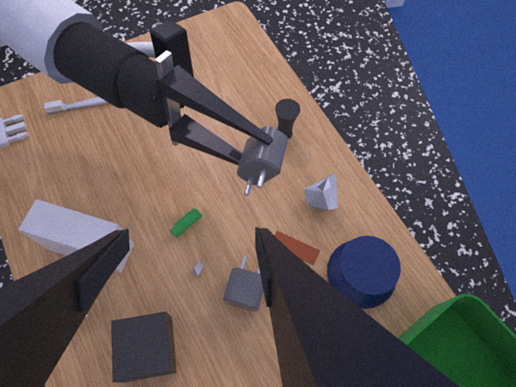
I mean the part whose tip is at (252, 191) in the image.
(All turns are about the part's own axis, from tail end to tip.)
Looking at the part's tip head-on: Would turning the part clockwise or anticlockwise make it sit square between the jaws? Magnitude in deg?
anticlockwise, 32°
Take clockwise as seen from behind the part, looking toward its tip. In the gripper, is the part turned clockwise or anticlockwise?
anticlockwise
